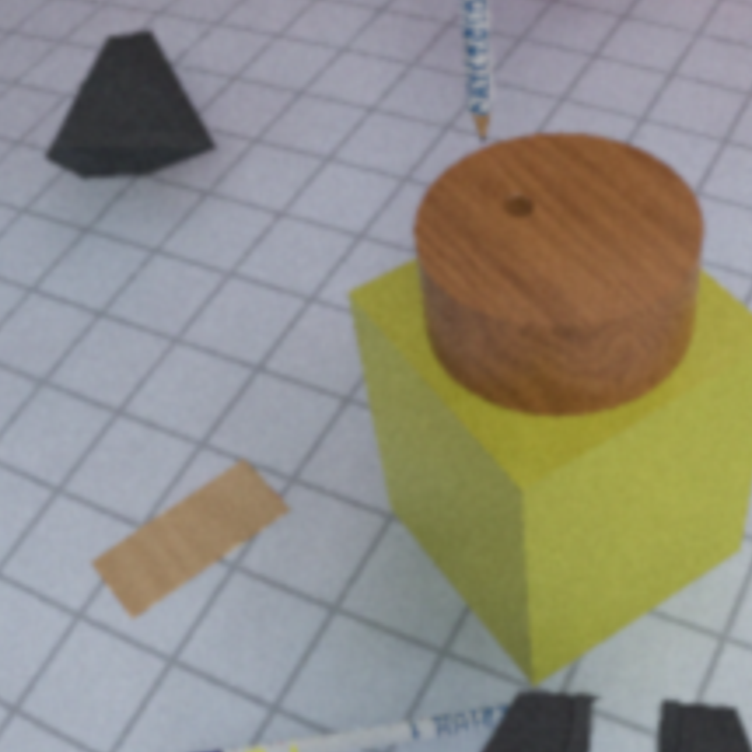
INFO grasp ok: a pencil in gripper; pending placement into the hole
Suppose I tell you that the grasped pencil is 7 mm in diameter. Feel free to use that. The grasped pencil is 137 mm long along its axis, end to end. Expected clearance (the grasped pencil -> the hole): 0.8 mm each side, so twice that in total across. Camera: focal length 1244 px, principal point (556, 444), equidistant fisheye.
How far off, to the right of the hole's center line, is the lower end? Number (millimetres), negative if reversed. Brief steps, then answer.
Lower end at (483, 142), hole at (518, 205)
Gap along the axis ≈ 11.1 mm
Pushed straight in, it lands at (485, 174)
Its miss has a component of 31.1 px to the left
Scale that way ≈ 3.66 px/mm
Offset = 31.1 / 3.66 = 8.5 mm
=> -8.5

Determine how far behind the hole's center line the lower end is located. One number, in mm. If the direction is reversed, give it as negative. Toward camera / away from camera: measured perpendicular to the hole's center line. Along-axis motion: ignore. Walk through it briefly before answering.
Lower end at (483, 142), hole at (518, 205)
Gap along the axis ≈ 11.1 mm
Pushed straight in, it lands at (485, 174)
Its miss has a component of 33.1 px away from the viewer
Scale that way ≈ 2.34 px/mm
Offset = 33.1 / 2.34 = 14.1 mm
=> 14.1

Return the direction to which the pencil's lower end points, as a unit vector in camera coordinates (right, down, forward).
[0.01, 0.62, 0.79]

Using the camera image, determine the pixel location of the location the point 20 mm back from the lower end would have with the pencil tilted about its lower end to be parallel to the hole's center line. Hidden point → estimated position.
(479, 83)

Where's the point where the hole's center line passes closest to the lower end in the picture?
(516, 173)
